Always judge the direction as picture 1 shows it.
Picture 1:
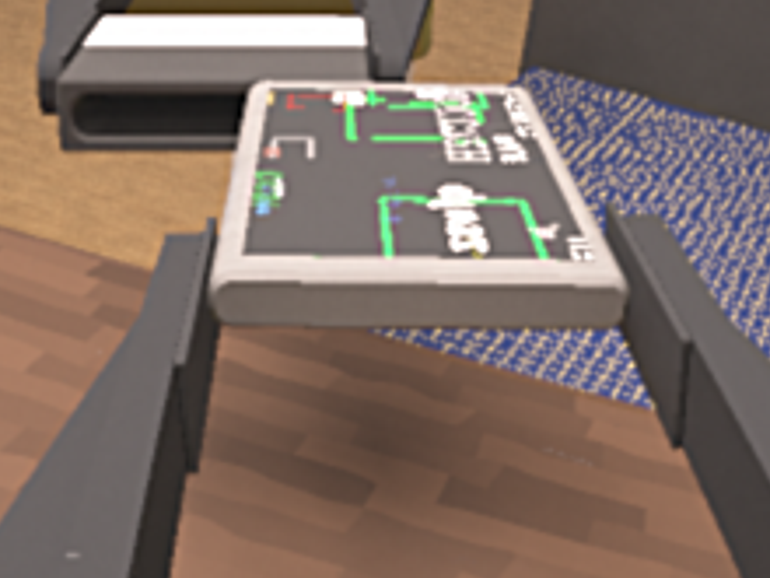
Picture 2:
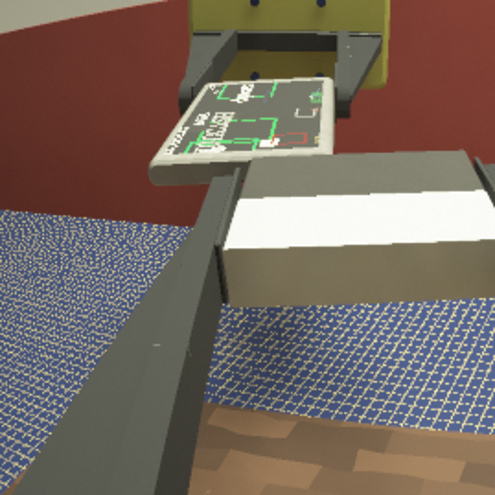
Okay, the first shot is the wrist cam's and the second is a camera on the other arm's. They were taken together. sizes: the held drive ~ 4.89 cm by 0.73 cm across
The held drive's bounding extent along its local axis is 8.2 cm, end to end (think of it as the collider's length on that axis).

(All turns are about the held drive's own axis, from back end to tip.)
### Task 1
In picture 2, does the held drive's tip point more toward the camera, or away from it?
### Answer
toward
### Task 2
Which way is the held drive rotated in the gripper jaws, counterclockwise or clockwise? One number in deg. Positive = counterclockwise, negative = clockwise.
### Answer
-4
